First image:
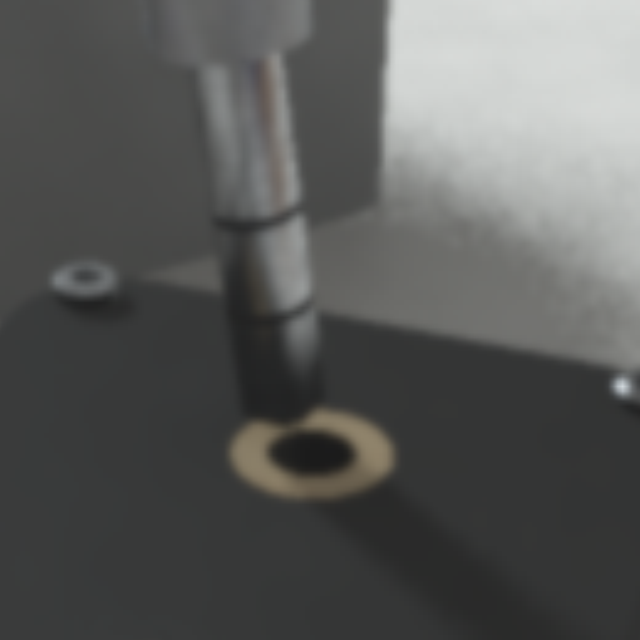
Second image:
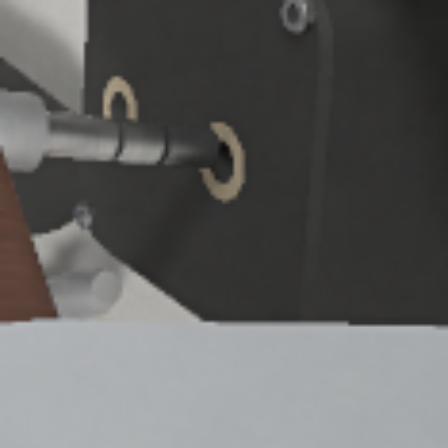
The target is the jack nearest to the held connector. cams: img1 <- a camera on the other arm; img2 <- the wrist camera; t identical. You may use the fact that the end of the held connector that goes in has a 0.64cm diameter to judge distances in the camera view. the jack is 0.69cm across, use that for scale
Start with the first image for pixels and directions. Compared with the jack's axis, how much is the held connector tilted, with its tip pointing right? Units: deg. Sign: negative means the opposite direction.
9

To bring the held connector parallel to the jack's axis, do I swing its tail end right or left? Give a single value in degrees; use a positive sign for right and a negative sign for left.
9

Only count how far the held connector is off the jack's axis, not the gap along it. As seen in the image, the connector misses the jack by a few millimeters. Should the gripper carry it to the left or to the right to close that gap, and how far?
To the right, 2.1 mm

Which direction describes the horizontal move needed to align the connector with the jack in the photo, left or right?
Right

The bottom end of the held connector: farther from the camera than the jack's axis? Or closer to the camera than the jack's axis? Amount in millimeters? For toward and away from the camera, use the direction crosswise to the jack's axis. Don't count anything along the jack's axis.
Farther, 1.8 mm

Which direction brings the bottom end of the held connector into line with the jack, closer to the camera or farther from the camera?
Closer
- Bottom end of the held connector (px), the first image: (284, 413)
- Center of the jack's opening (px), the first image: (312, 453)
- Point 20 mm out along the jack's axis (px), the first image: (320, 211)
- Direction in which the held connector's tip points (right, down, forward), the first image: [0.08, 0.91, 0.41]
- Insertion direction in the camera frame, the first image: [-0.07, 0.90, 0.43]
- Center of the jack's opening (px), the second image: (221, 161)
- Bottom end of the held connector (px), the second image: (212, 147)
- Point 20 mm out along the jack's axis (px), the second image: (102, 171)
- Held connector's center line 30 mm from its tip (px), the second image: (30, 132)
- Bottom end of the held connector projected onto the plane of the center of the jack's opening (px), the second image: (226, 146)
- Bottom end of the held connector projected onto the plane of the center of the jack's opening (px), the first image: (283, 439)
